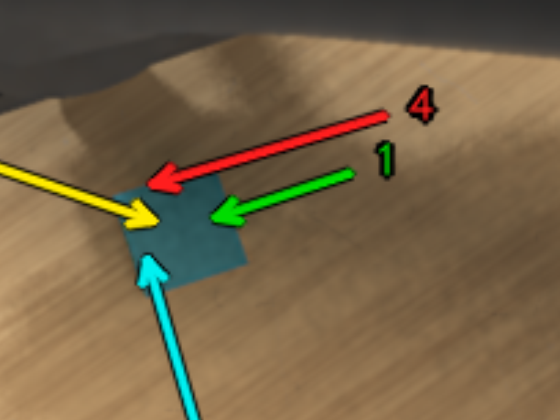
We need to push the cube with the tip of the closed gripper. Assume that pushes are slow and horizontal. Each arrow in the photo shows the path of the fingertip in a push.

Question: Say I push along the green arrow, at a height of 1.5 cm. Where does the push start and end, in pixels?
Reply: From (349, 173) to (216, 217)

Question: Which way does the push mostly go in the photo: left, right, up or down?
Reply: left

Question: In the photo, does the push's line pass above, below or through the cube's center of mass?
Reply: Through it

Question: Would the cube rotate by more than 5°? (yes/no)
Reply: no
